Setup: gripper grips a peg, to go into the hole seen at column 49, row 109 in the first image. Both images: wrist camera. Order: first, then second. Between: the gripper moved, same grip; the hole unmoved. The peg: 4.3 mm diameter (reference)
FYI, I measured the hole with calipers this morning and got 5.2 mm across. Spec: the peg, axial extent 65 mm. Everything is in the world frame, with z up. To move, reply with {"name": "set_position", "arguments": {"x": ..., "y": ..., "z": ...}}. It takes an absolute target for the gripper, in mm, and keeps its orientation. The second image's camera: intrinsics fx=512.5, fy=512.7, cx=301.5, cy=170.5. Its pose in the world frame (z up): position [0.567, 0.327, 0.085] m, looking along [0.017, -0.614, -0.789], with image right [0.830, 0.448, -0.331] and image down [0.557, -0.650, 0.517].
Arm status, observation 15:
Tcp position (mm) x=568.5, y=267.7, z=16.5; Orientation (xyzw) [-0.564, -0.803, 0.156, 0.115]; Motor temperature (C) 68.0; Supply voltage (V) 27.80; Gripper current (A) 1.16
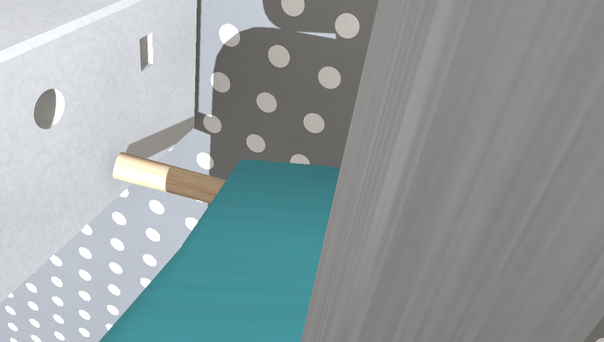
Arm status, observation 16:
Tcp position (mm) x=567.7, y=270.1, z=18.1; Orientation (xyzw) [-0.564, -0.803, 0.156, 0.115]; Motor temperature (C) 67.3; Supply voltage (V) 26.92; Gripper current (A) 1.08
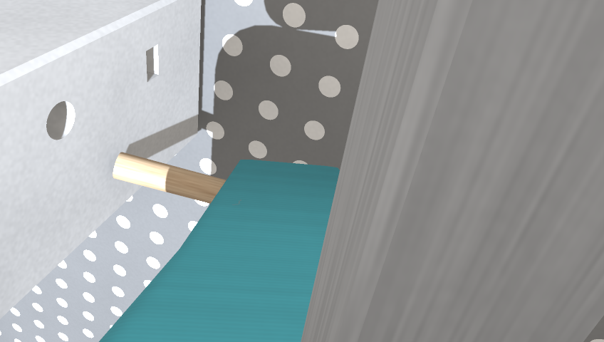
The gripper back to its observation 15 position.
{"name": "set_position", "arguments": {"x": 568.5, "y": 267.7, "z": 16.5}}
